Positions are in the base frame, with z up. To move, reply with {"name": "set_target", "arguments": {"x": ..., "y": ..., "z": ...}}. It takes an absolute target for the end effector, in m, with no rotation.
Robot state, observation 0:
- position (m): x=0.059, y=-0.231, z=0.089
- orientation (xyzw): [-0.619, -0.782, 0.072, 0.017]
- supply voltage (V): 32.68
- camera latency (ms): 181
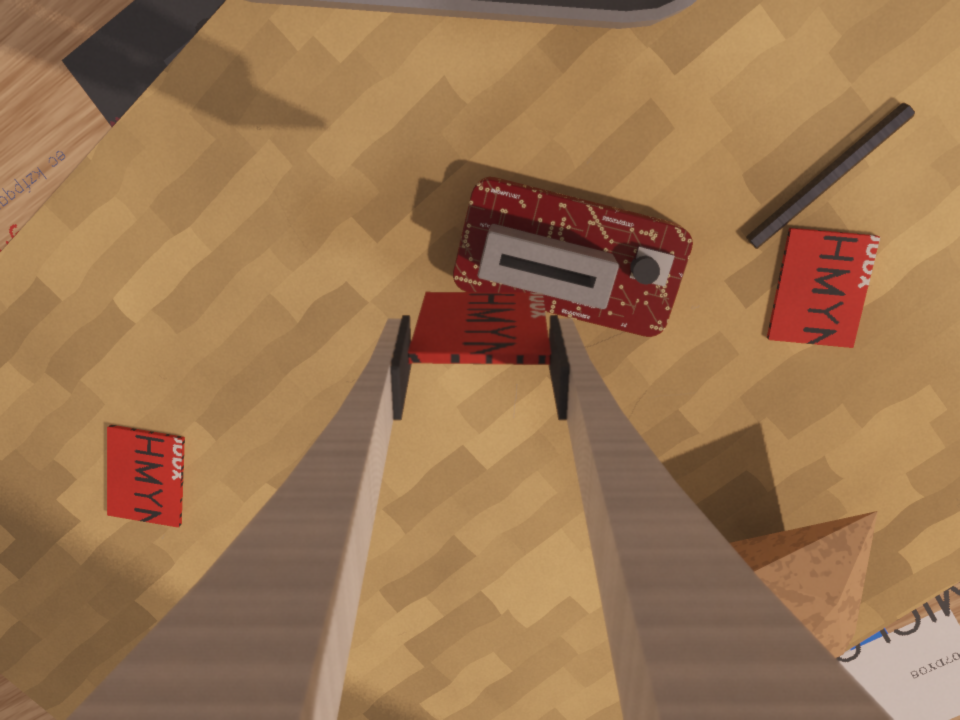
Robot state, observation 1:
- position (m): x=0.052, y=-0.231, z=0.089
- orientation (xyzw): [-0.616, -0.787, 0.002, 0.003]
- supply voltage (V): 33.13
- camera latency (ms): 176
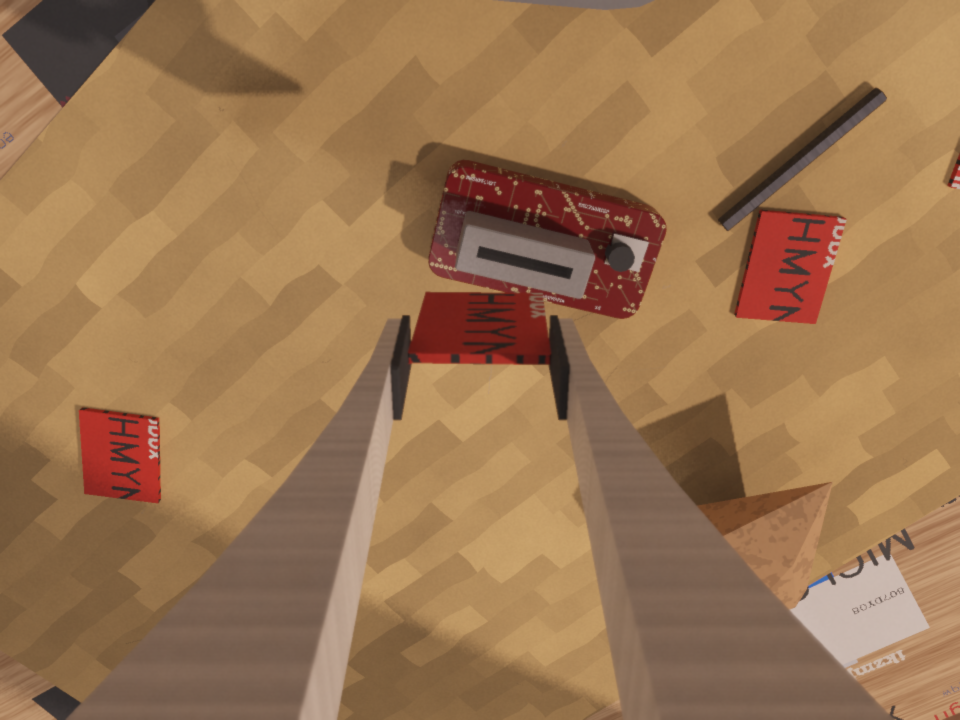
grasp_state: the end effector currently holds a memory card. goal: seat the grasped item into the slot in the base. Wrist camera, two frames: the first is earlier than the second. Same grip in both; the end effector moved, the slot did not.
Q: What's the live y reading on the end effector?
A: -0.231 m
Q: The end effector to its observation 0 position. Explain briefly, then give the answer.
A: Now at x=0.052, y=-0.231, z=0.089
Move by x=0.007, y=0.000, z=0.000
x: 0.052 + 0.007 = 0.059
y: -0.231 + 0.000 = -0.231
z: 0.089 + 0.000 = 0.089
Final answer: {"name": "set_target", "arguments": {"x": 0.059, "y": -0.231, "z": 0.089}}
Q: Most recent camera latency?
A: 176 ms
